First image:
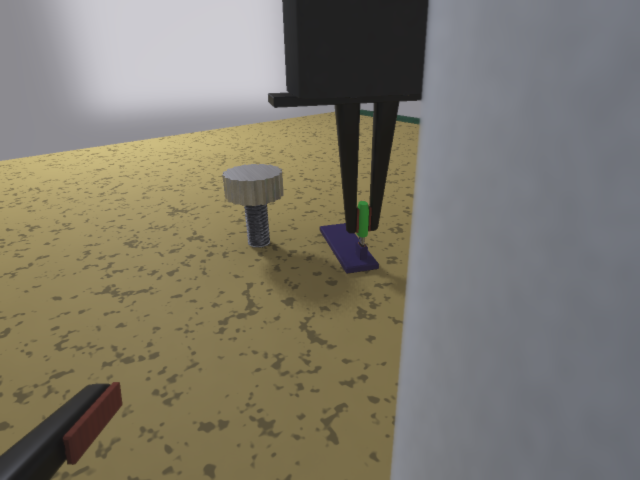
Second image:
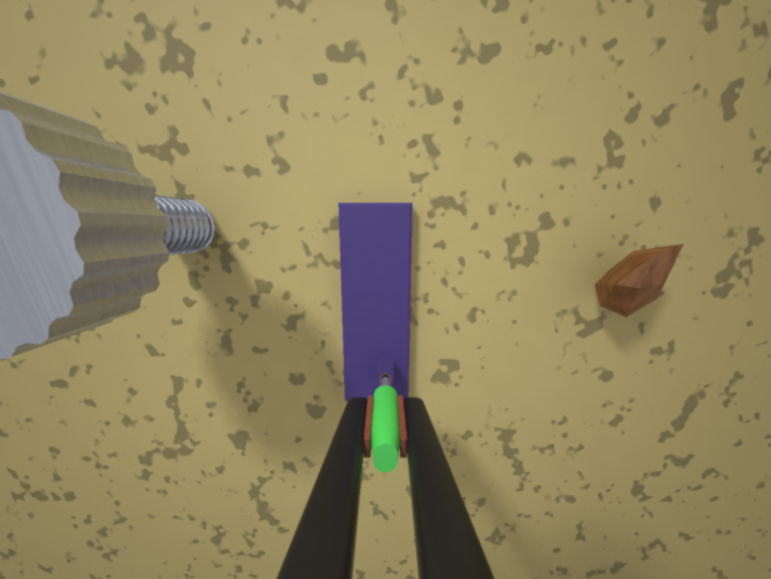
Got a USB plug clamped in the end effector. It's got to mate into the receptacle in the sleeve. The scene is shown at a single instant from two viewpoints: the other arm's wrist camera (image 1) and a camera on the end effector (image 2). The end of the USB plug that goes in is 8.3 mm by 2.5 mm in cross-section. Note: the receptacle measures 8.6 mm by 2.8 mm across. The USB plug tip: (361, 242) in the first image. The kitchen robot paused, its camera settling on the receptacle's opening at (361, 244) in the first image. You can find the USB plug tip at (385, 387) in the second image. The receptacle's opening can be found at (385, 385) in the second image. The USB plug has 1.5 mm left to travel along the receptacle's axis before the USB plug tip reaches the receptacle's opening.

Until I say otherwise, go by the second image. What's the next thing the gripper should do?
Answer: It's lined up and straight, so guide it straight in.
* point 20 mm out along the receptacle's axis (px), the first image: (362, 220)
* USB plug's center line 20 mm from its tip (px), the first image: (362, 219)
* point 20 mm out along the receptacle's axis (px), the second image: (385, 420)
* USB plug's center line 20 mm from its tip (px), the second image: (385, 424)
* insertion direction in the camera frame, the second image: [0.00, -0.21, 0.98]
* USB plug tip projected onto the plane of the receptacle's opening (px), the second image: (385, 385)
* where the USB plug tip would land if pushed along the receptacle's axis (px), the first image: (361, 244)
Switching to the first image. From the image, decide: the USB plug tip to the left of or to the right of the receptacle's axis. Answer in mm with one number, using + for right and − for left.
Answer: 0.0
